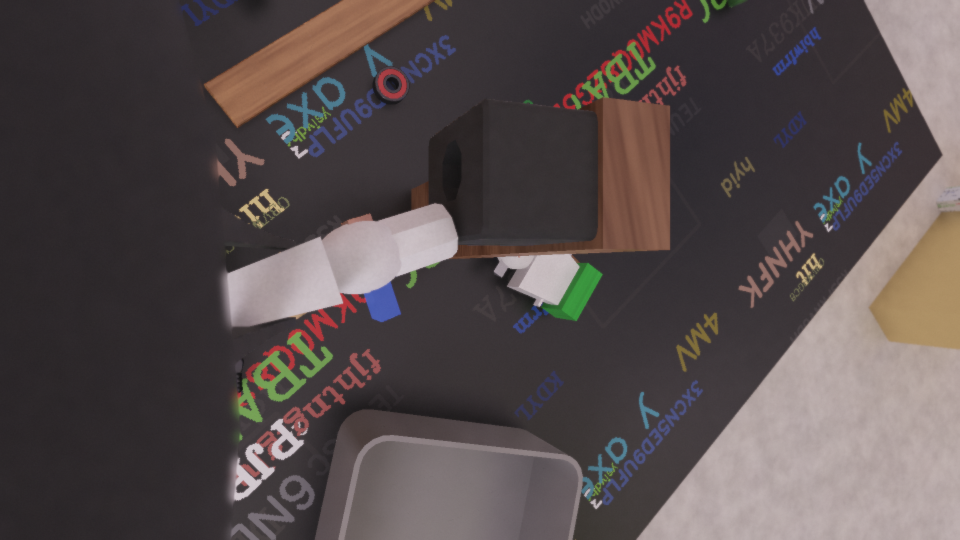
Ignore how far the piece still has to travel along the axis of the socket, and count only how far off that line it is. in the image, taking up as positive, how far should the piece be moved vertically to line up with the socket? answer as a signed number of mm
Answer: +15.0 mm

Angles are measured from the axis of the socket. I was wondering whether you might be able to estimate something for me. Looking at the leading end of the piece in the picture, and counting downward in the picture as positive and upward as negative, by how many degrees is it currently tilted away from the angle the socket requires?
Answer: -18°

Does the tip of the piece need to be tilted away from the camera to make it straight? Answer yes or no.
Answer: no

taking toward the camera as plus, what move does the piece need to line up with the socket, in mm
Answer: -4.1 mm
